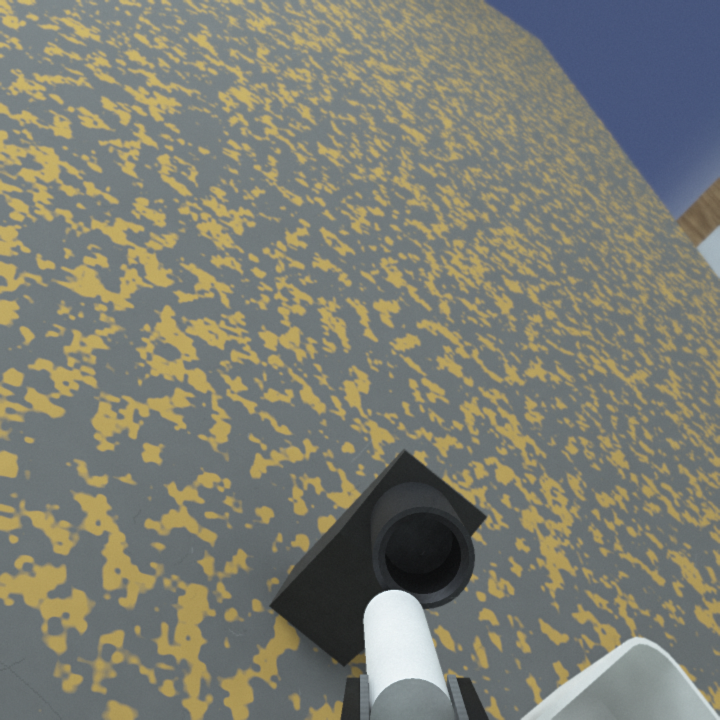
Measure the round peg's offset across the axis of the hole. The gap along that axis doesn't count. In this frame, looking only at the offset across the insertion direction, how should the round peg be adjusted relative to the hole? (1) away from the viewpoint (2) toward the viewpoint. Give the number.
2

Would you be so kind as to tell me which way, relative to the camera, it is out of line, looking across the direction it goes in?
Away from the camera

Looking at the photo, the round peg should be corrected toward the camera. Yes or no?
Yes

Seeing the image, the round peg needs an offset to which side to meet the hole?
The right

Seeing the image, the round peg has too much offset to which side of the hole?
The left

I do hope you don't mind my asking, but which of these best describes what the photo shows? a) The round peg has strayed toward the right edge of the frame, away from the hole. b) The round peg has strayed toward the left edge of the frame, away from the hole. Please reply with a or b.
b
